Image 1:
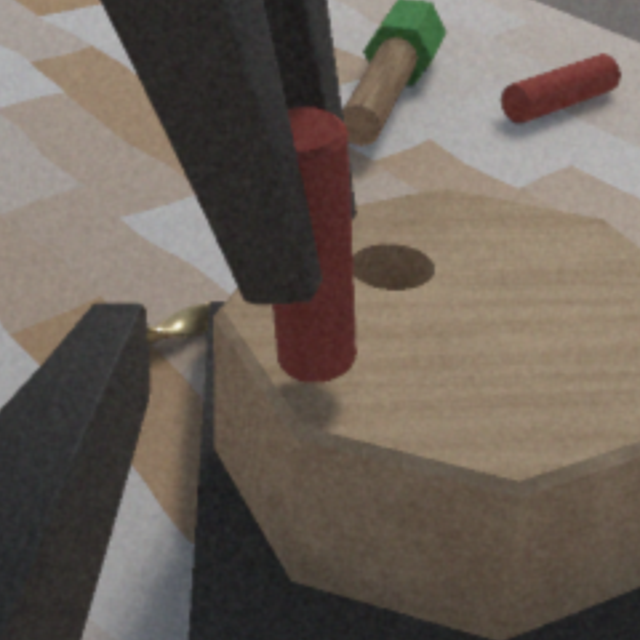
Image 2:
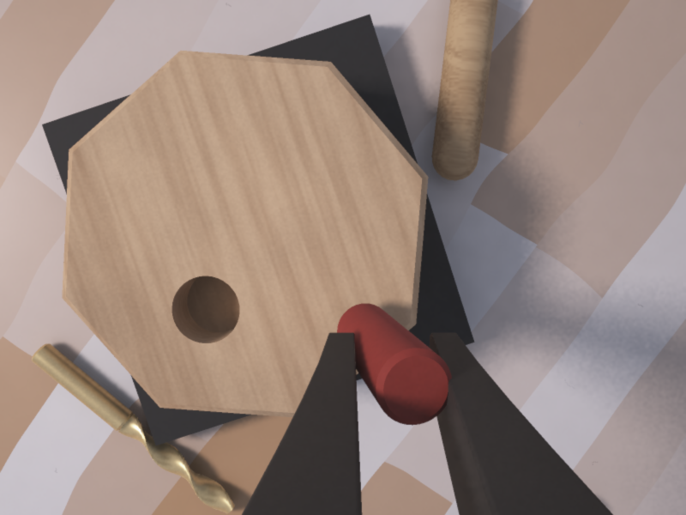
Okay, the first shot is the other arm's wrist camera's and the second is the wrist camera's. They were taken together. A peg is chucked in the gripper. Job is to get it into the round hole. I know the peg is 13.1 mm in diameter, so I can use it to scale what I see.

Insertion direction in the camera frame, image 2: [0.00, -0.06, 1.00]

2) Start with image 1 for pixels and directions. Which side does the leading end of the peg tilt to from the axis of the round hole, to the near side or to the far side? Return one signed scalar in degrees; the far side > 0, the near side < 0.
8

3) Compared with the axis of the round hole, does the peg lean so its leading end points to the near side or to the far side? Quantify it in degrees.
8 degrees to the far side
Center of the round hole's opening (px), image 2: (205, 309)
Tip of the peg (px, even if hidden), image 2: (363, 329)

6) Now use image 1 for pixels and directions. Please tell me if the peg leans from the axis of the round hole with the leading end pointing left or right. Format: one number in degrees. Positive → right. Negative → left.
4
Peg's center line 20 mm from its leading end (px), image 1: (311, 265)
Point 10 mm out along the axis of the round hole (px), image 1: (394, 221)
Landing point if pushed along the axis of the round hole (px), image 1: (316, 381)
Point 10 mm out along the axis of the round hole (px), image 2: (196, 316)
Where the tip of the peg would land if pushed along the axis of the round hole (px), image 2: (363, 326)

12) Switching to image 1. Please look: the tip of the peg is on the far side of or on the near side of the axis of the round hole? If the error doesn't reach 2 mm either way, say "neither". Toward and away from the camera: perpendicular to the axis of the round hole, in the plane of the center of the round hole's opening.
Near side

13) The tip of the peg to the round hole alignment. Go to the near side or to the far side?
Far side
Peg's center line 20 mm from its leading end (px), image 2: (382, 350)

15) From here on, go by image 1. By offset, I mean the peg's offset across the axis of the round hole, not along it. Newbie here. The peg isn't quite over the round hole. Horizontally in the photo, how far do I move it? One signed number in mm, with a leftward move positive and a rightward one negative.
-12 mm

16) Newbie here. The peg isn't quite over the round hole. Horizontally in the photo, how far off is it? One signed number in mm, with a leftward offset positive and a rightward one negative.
+12 mm
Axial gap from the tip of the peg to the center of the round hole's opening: 0.005 m
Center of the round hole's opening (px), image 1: (391, 266)
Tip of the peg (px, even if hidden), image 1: (317, 358)
